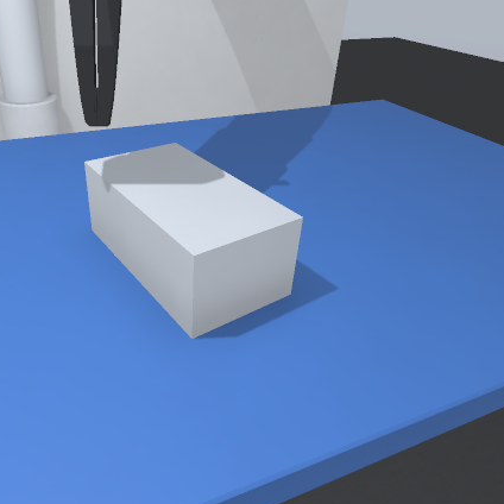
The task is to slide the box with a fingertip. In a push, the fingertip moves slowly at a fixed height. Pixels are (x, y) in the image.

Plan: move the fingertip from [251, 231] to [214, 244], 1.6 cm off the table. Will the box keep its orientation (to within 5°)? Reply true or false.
false
